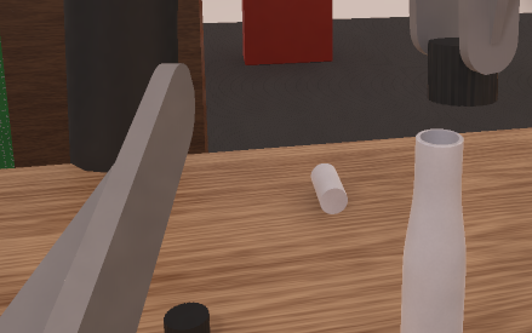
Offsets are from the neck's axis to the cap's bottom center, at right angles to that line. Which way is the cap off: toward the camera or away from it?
Away from the camera, 4 mm.
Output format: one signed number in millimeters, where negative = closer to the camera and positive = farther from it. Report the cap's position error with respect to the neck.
4
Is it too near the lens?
No
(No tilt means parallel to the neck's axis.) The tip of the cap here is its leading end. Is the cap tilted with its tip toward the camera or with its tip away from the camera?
It's tilted 6° with its tip toward the camera.
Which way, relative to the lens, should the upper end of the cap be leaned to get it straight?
Toward the lens
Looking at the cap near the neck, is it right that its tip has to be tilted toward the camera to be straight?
No
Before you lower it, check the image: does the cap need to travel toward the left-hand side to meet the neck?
Yes
